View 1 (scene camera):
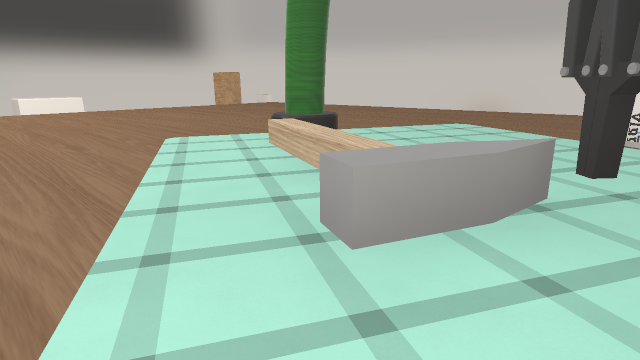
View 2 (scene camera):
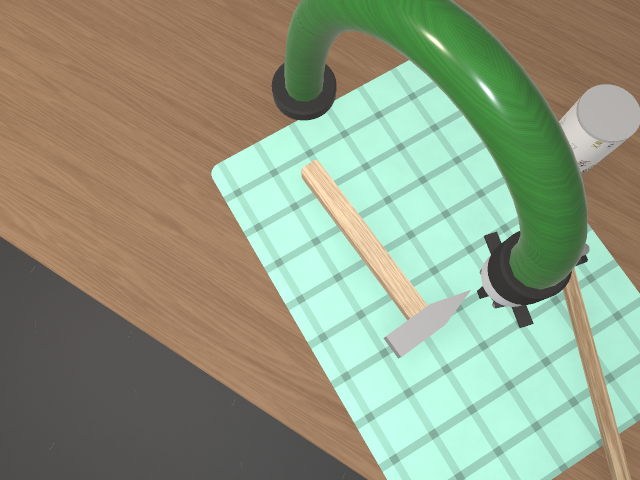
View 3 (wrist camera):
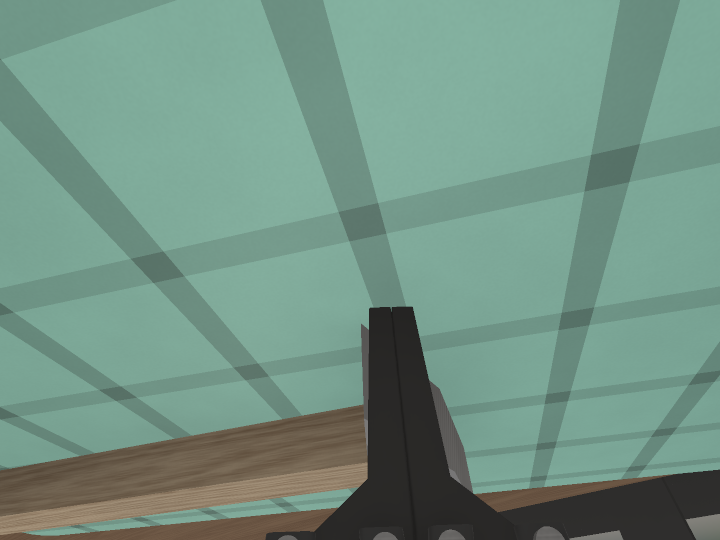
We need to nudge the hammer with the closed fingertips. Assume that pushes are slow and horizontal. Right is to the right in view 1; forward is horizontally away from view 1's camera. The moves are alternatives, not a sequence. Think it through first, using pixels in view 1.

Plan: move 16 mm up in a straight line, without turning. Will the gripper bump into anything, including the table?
Path of the gripper's tip: (595, 175) to (601, 143)
Height above the table: 13 mm to 29 mm
Nothing is in the way.
Answer: No

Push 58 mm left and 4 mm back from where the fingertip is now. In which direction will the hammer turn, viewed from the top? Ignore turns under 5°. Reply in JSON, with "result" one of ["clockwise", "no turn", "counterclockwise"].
Center of mass: (414, 177)
Path: (595, 175) to (480, 179)
The line of the push goes through the center of mass.
The fingertip meets that side 55° from head-on, so it slides along it, and the force ends up right of the center of mass.
That turns it counterclockwise.
Answer: {"result": "counterclockwise"}

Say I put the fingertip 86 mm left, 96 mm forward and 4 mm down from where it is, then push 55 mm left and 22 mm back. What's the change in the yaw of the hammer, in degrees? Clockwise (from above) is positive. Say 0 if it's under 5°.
Center of mass: (414, 177)
Path: (386, 151) to (311, 158)
Looking along the push, its line passes 93 mm right of the center of mass.
Pushing on the right turns it counterclockwise.
Answer: -22
